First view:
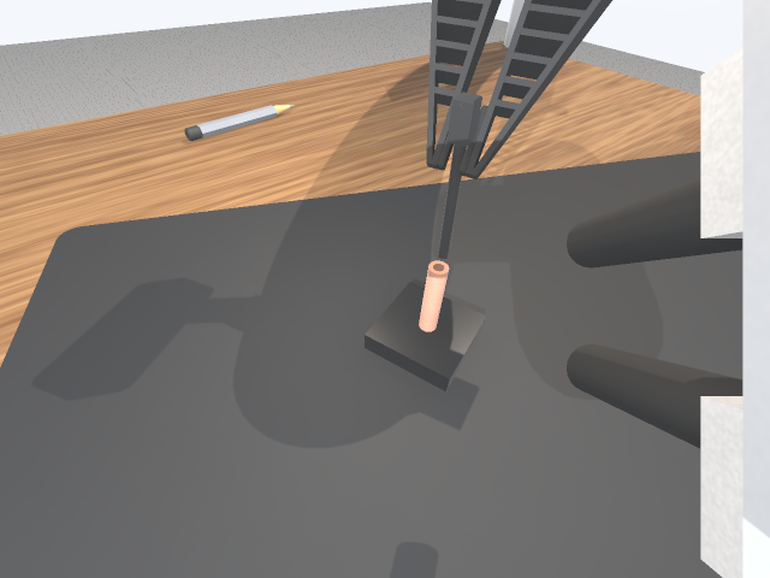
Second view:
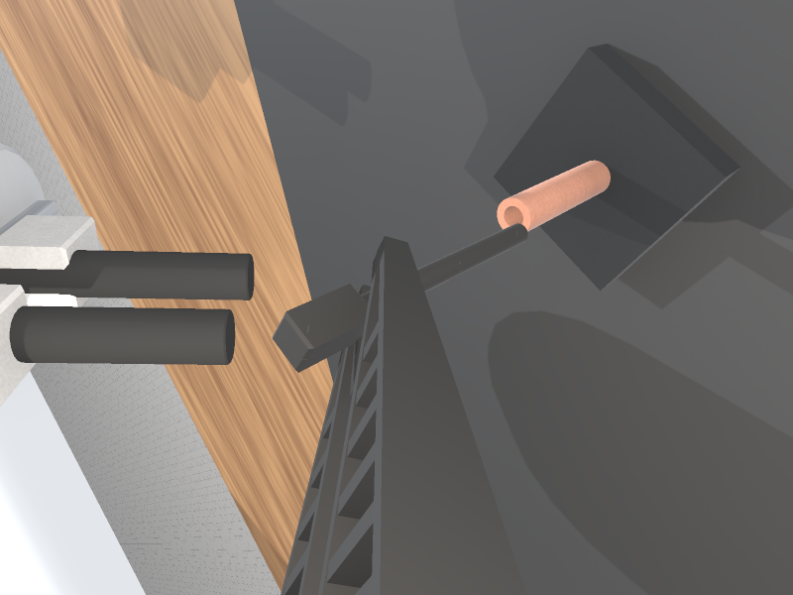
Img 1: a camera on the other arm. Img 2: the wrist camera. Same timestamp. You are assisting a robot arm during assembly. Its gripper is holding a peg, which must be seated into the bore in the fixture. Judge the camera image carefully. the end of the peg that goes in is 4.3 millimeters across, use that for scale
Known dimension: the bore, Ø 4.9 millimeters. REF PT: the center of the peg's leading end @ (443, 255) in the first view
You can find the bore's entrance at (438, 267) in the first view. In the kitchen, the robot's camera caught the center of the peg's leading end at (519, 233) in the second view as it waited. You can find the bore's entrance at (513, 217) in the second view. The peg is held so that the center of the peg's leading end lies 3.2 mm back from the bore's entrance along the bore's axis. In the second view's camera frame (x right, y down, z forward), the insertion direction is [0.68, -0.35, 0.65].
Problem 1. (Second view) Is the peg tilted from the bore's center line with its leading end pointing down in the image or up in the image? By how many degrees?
Down, 1 degree
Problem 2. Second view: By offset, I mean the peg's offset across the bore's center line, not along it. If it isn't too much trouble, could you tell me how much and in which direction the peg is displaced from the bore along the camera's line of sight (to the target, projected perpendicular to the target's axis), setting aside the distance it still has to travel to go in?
1.8 mm toward the camera
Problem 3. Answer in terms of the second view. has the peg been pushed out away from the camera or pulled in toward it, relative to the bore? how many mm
pulled in toward the camera, 1.8 mm
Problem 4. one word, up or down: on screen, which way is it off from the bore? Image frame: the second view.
down
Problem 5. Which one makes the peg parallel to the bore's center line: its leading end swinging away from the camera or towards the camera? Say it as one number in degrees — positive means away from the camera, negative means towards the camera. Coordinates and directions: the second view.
-1
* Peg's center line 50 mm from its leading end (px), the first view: (461, 136)
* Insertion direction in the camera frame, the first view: [-0.05, 0.71, 0.71]
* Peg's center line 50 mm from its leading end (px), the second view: (350, 314)
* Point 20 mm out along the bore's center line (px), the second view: (457, 244)
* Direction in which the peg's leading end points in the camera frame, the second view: [0.67, -0.33, 0.66]
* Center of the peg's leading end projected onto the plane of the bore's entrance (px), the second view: (527, 228)
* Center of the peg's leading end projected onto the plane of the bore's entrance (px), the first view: (441, 261)
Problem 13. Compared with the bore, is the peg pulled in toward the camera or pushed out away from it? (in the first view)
Pushed out
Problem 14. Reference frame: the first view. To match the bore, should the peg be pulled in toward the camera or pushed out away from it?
Pulled in
